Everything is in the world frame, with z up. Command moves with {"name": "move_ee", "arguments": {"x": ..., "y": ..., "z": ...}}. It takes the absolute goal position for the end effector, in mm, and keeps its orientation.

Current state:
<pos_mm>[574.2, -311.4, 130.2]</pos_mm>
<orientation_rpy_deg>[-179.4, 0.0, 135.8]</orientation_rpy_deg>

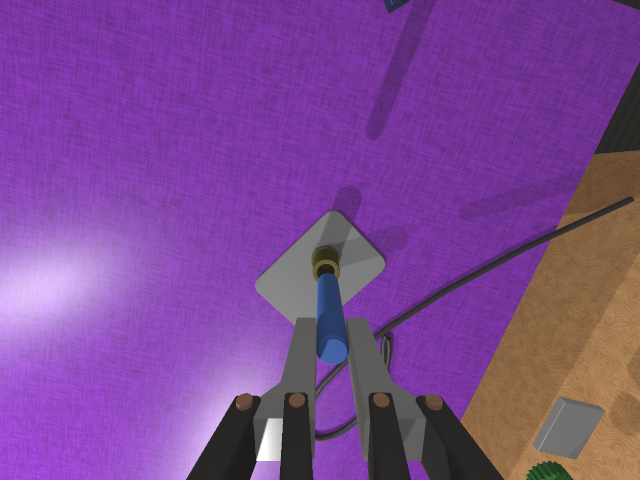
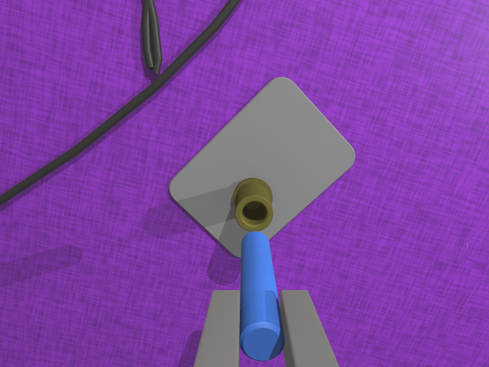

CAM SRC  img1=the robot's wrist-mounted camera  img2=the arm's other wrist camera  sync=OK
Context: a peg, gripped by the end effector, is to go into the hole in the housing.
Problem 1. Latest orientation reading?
[-179.4, 0.0, 135.8]
